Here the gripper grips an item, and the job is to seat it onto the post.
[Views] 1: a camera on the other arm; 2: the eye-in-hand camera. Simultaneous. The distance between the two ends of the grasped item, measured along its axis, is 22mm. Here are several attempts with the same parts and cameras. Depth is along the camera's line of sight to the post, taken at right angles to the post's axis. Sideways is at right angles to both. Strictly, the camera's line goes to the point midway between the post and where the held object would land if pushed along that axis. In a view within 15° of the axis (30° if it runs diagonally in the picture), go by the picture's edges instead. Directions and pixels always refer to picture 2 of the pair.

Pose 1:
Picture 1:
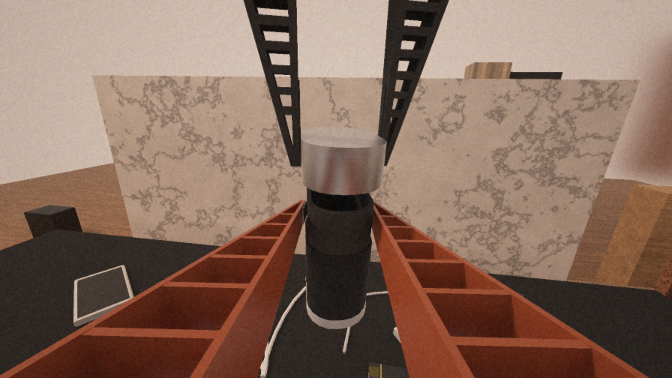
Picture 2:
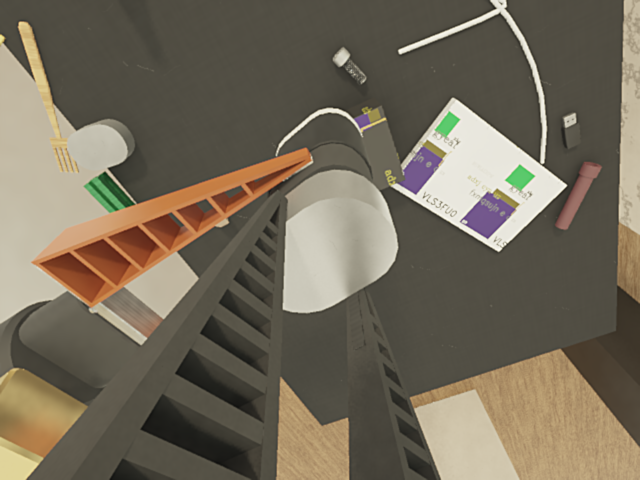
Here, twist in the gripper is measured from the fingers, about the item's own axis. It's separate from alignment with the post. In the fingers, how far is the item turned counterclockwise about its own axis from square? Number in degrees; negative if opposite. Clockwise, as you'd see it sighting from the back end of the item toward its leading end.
0

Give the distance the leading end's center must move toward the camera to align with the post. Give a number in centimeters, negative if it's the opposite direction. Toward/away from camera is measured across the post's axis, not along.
0.00

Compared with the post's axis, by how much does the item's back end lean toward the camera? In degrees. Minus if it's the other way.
0

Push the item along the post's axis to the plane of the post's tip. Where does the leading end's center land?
[319, 215]

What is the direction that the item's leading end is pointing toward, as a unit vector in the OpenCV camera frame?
[-0.01, -0.58, 0.81]

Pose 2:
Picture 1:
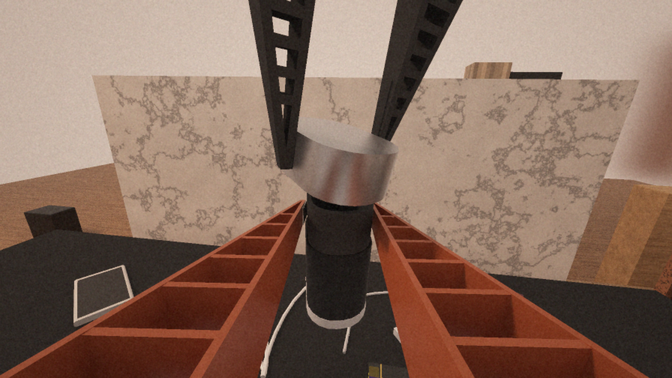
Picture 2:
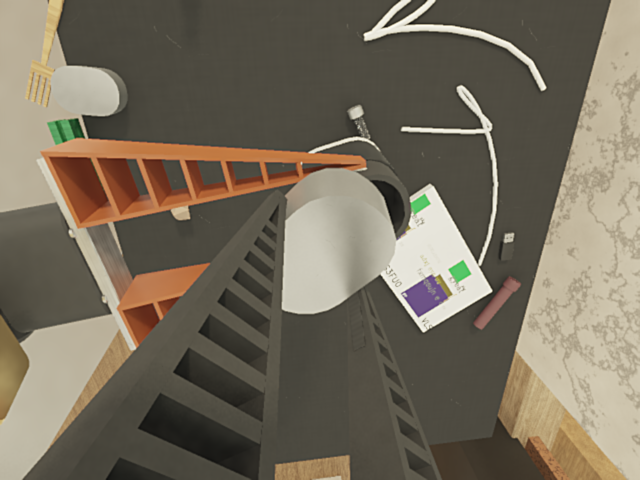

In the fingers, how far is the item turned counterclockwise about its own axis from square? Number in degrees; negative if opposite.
+6

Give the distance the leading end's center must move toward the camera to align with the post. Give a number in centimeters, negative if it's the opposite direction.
-0.53

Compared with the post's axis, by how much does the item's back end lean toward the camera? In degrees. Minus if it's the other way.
-8

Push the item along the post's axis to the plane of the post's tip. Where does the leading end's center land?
[318, 214]

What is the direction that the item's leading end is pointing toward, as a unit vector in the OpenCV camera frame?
[-0.01, -0.58, 0.81]

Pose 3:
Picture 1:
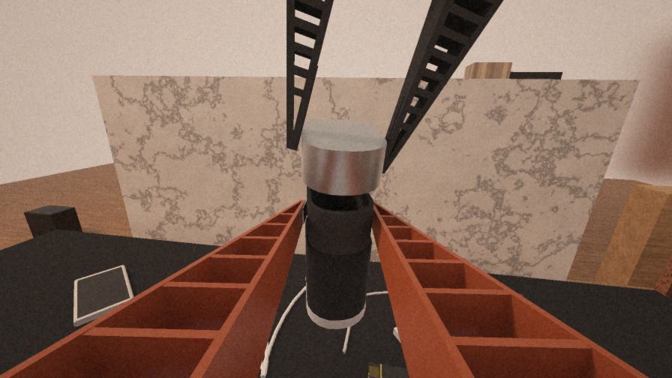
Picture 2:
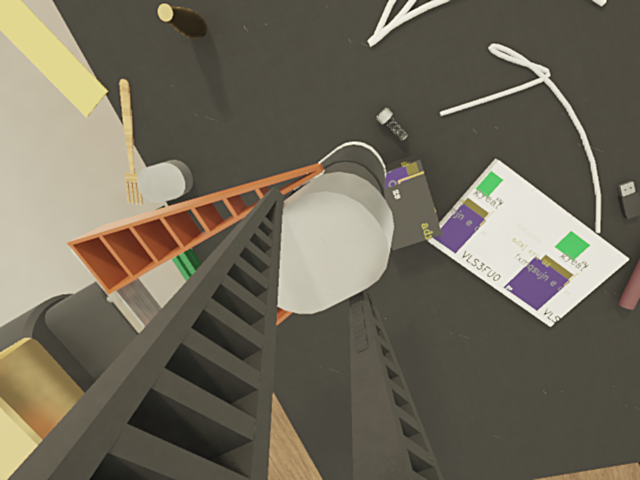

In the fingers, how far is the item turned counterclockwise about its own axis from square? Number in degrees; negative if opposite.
+2

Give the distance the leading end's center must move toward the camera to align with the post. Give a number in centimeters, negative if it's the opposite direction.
-0.20

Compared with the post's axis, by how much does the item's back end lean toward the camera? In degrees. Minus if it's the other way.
-6

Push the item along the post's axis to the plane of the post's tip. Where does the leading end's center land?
[329, 221]

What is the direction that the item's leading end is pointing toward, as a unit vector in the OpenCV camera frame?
[0.25, -0.46, 0.85]

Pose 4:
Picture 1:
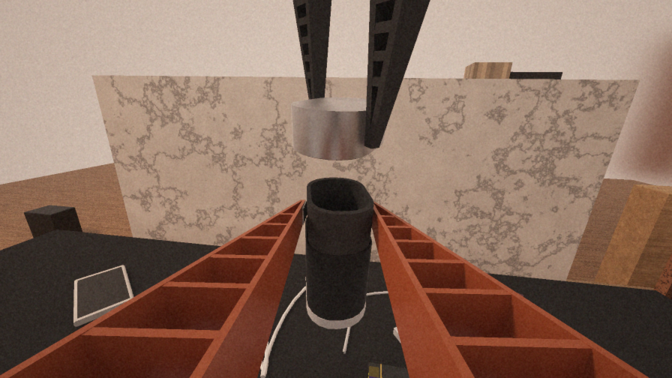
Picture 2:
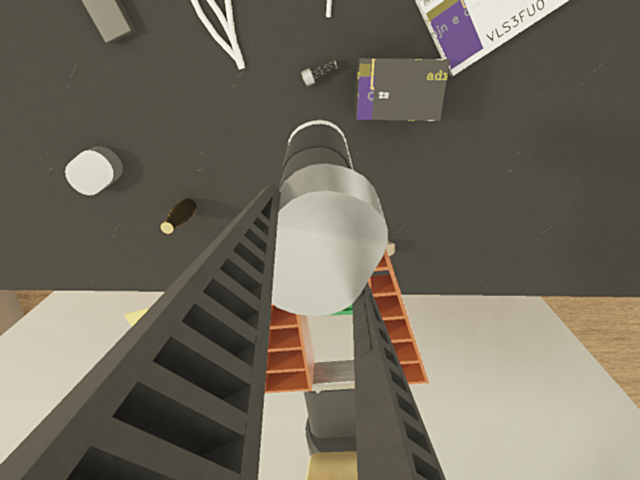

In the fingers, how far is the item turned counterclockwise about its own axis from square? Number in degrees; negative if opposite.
+30

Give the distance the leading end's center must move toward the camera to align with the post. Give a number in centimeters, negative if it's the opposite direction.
-0.73

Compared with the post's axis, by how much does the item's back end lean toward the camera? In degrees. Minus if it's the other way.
-4

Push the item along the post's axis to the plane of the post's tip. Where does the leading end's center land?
[319, 201]

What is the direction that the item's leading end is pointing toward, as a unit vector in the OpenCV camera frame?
[-0.01, -0.58, 0.81]

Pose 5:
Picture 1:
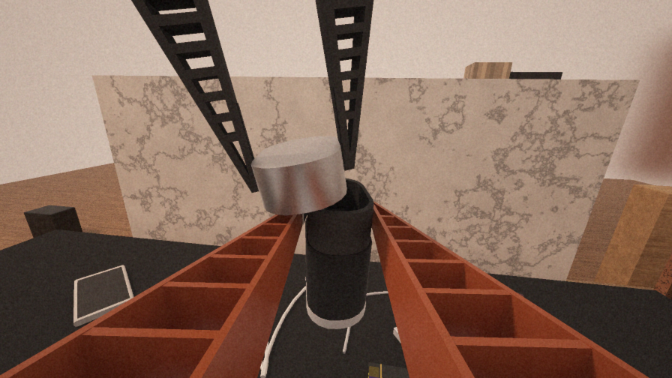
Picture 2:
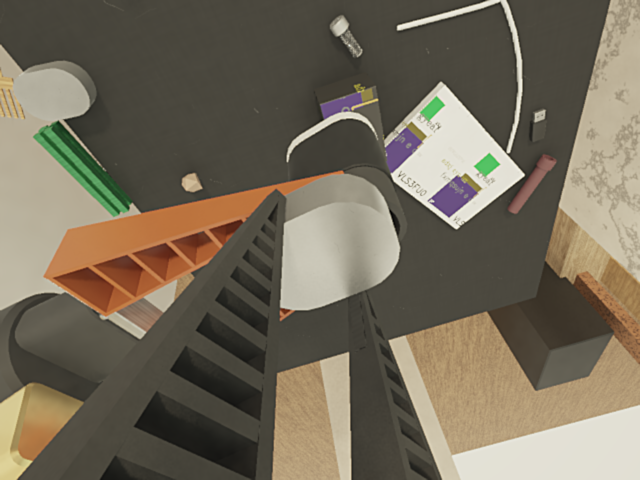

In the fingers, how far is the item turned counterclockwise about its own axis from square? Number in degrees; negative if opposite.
-12

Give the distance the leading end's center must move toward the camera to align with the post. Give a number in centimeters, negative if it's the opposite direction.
-1.46

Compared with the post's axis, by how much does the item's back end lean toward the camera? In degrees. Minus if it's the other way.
+10

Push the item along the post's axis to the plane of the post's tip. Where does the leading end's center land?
[318, 220]

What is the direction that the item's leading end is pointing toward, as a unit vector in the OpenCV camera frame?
[-0.01, -0.58, 0.81]
